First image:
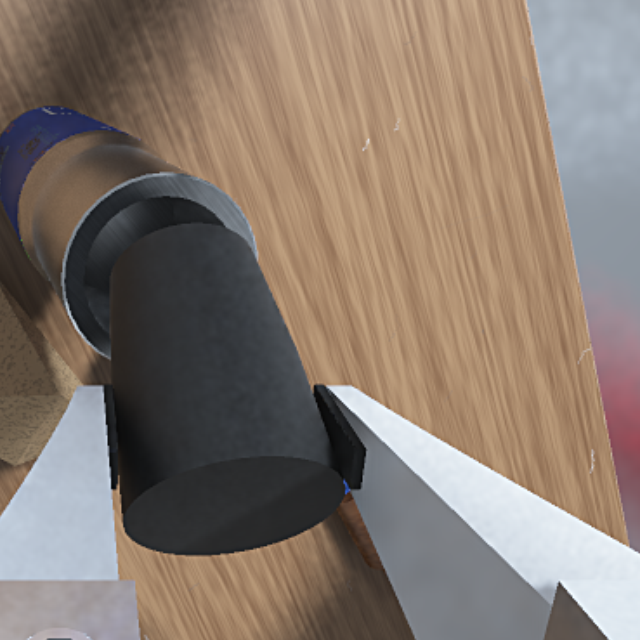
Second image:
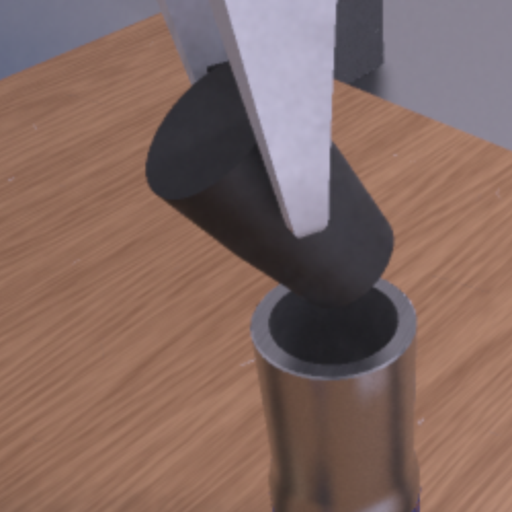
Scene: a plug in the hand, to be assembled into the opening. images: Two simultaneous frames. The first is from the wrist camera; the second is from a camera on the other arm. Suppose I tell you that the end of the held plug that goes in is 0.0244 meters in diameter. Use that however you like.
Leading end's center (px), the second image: (345, 259)
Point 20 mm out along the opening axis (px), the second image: (327, 231)
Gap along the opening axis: 12.5 mm
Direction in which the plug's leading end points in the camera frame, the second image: [0.51, 0.41, 0.76]
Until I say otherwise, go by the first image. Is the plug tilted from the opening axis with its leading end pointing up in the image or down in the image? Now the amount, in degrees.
Up, 34°
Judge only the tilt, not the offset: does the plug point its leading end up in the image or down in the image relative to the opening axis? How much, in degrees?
Up, 34°
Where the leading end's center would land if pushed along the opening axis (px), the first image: (159, 254)
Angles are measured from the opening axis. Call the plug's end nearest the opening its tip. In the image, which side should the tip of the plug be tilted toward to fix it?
Left
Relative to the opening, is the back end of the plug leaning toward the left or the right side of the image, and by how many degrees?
Toward the left side, 3 degrees
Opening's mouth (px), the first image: (162, 275)
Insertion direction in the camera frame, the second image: [-0.01, 0.68, 0.73]
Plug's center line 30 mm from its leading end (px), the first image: (222, 462)
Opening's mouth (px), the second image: (333, 319)
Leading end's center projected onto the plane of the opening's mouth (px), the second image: (348, 312)
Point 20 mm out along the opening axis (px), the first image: (200, 313)
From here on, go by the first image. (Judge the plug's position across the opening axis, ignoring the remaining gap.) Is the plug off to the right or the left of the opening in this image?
The left
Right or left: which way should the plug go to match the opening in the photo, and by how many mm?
Right, 0.6 mm
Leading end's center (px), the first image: (182, 275)
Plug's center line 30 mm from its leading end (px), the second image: (237, 154)
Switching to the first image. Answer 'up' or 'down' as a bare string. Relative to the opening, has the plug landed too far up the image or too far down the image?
up
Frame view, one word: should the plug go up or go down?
down
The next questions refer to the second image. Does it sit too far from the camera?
Yes.
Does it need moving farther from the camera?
No.
